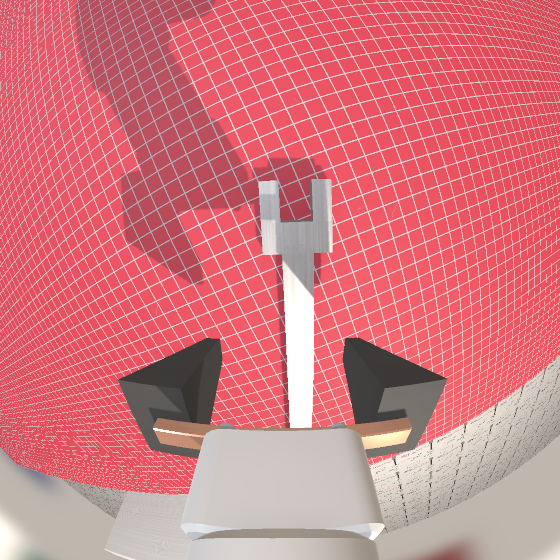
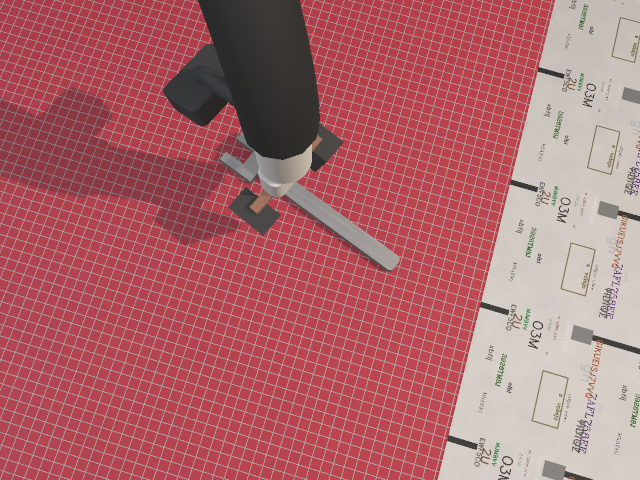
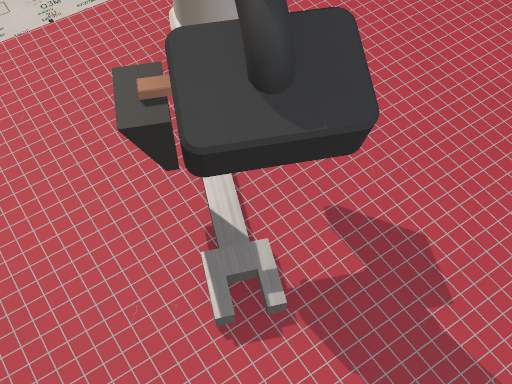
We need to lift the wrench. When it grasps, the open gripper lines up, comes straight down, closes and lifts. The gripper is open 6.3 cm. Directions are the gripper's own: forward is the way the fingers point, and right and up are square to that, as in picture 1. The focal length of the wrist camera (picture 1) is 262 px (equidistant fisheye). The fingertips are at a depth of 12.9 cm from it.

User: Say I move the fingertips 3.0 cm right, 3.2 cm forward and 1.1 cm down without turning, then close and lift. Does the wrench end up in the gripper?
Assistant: Yes.

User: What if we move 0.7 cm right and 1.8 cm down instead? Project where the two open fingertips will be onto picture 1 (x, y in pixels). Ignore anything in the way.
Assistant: (237, 376) and (352, 374)

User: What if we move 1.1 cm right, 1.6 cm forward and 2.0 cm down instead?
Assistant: (248, 362) and (352, 361)

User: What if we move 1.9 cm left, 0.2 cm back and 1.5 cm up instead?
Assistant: (181, 324) and (309, 326)

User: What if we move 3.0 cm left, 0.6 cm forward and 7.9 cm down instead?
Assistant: (197, 431) and (284, 436)
